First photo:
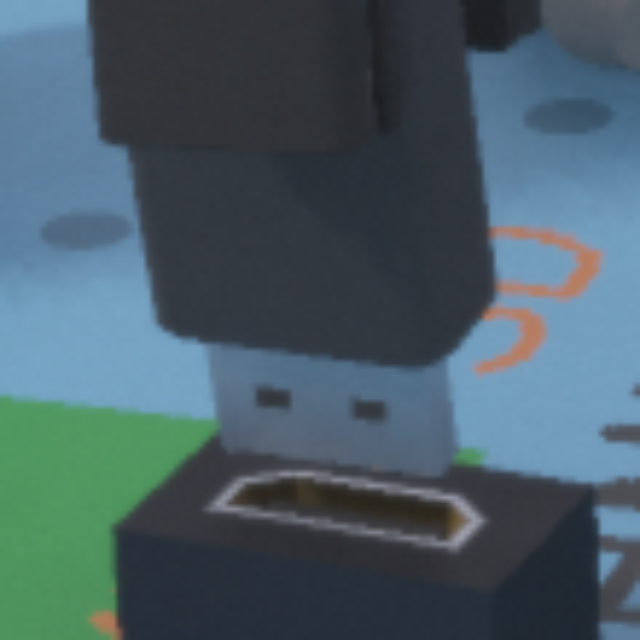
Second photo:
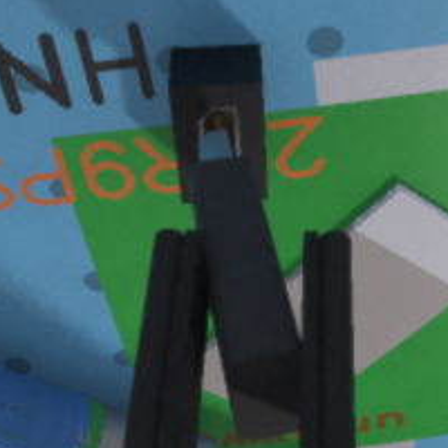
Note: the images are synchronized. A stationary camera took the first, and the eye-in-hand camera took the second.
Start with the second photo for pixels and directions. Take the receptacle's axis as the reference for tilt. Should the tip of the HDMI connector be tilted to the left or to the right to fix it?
The tip should be tilted to the right.
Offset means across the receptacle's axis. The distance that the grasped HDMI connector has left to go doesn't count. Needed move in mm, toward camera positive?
0.8 mm
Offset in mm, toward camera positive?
-0.8 mm
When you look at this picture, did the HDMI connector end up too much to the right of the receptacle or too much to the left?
left
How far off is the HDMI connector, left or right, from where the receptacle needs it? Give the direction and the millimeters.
0.9 mm left
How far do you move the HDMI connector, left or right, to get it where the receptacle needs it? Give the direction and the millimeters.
0.9 mm right
